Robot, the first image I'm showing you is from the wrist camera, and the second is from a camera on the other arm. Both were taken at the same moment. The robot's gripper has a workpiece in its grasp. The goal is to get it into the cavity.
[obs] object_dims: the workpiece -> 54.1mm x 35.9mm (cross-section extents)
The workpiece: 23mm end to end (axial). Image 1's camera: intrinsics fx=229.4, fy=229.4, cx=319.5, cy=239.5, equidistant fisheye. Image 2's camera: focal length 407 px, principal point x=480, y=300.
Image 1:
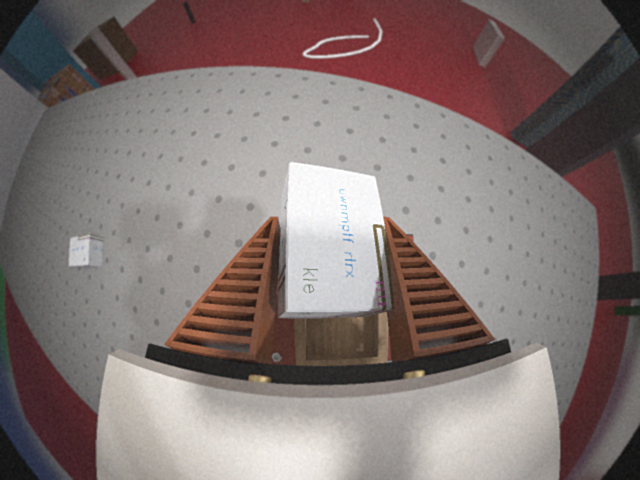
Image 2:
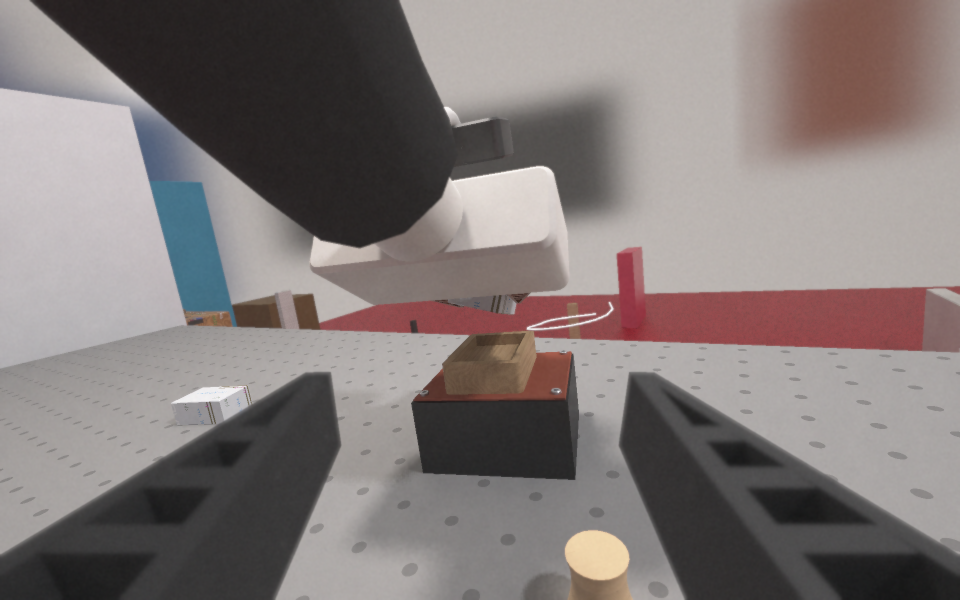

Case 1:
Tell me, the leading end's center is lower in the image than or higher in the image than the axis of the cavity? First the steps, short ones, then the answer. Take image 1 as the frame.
Leading end at x=321, y=253, cavity at x=342, y=307
Gap along the axis ≈ 20.2 mm
Pushed straight in, it lands at x=321, y=257
Its miss has a component of 50.4 px up in the image
Scale that way ≈ 1.97 px/mm
Offset = 50.4 / 1.97 = 25.6 mm
Answer: Higher

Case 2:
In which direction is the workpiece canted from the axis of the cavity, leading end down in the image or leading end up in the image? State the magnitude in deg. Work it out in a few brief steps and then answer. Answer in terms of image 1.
Leading end at x=321, y=253
20 mm back along its center line: x=337, y=233
If it were straight, that would be at x=322, y=247
The difference has a component of 14.6 px up in the image
At about 2.91 px/mm, that's 14.6 / 2.91 = 5.0 mm
Its back end leans asin(5.0 / 20) = 14° that way, so its leading end points down in the image
Answer: 14° down

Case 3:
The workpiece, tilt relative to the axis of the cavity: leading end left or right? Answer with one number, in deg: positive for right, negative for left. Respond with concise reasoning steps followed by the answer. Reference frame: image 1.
Leading end at x=321, y=253
20 mm back along its center line: x=337, y=233
If it were straight, that would be at x=322, y=247
The difference has a component of 15.8 px right
At about 2.94 px/mm, that's 15.8 / 2.94 = 5.4 mm
Its back end leans asin(5.4 / 20) = 16° that way, so its leading end points left
Answer: -16

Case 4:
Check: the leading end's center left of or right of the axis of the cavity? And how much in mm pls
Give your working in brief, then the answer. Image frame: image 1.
Leading end at x=321, y=253, cavity at x=342, y=307
Gap along the axis ≈ 20.2 mm
Pushed straight in, it lands at x=321, y=257
Its miss has a component of 20.6 px left
Scale that way ≈ 1.98 px/mm
Offset = 20.6 / 1.98 = 10.4 mm
Answer: 10.4 mm left
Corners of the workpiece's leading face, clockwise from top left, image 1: x=283, y=196, x=353, y=205, x=364, y=315, x=279, y=316
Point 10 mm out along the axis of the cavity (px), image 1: x=344, y=310
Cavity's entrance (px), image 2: x=491, y=346
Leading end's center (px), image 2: x=483, y=309
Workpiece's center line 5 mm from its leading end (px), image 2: x=484, y=302
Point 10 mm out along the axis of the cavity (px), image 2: x=489, y=331
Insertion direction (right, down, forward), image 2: [0.13, 0.98, 0.18]
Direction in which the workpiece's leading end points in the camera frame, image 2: [-0.20, 0.98, 0.01]
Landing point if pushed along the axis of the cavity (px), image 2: x=486, y=335
